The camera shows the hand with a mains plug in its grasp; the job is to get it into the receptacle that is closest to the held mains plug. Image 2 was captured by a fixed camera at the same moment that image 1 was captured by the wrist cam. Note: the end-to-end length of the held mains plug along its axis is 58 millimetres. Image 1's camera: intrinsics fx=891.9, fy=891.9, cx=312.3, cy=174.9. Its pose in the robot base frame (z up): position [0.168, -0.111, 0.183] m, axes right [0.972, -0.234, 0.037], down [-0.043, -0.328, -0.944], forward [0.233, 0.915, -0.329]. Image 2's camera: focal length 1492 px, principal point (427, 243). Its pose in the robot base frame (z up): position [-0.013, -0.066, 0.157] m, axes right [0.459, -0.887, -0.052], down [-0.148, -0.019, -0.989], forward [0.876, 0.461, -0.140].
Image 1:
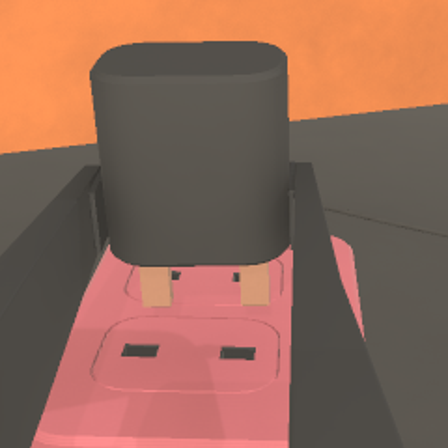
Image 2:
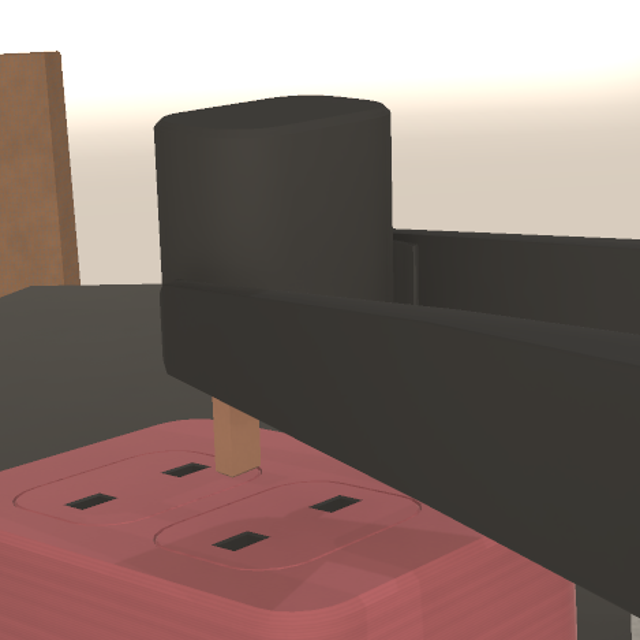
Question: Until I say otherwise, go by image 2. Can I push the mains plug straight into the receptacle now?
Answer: Not yet. Tilt the mains plug's rear end 6° away from the camera, pivoting on its tip. Shift the mains plug 5.2 mm towards the camera. Then push it straight in.
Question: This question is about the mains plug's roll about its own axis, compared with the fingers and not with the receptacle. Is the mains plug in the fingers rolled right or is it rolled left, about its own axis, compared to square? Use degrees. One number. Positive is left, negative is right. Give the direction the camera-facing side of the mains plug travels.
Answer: 0
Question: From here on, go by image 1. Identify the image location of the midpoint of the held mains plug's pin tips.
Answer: (207, 302)
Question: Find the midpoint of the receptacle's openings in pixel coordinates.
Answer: (189, 351)
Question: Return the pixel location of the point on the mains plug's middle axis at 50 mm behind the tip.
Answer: (192, 93)
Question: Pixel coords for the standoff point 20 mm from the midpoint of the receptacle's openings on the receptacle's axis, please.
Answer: (188, 271)
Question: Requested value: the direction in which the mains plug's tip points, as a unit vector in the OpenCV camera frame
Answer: [0.01, 0.91, 0.42]
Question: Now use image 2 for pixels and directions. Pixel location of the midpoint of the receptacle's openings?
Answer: (289, 521)
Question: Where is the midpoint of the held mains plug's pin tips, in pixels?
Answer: (286, 451)
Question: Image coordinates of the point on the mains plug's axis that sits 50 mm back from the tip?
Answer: (276, 158)
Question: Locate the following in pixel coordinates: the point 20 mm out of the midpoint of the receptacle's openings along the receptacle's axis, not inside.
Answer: (281, 404)
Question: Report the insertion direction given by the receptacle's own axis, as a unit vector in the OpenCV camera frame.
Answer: [0.05, 0.99, 0.14]
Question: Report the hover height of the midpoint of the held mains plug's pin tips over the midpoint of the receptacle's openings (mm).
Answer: 10.6 mm
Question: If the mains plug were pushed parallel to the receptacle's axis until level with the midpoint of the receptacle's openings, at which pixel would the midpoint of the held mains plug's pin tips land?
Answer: (290, 511)
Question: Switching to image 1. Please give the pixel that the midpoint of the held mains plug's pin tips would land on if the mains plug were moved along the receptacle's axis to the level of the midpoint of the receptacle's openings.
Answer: (207, 344)
